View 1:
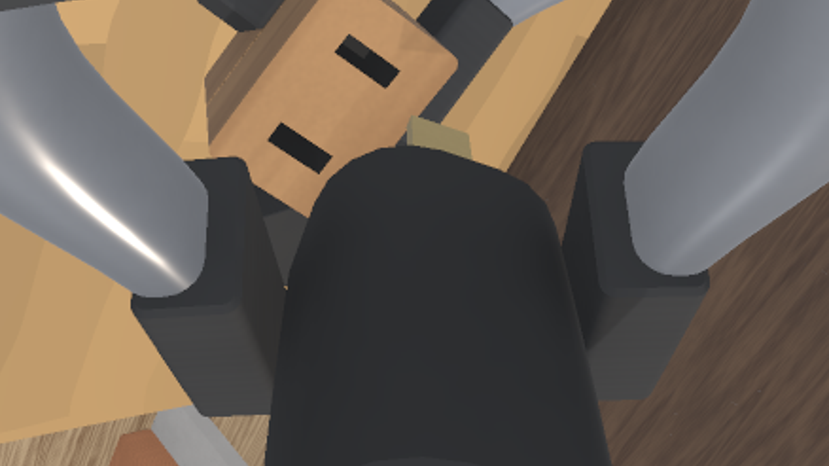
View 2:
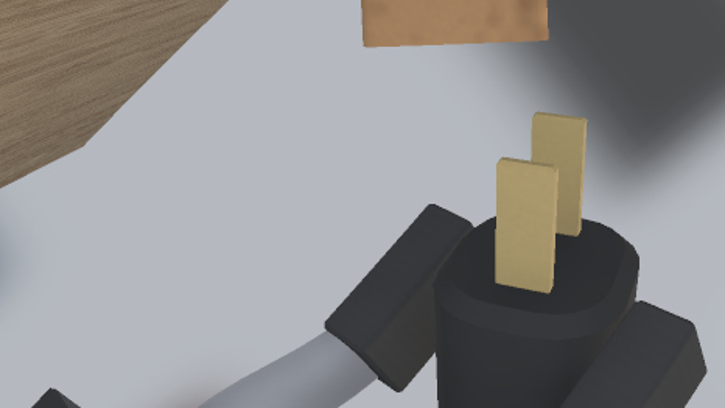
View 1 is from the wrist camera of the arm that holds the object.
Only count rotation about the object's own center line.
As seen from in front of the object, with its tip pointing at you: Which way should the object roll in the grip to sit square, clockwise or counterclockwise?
Clockwise

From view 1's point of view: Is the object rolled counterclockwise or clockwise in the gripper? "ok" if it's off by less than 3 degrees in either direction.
Clockwise

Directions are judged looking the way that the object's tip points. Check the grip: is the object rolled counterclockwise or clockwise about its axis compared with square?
Clockwise
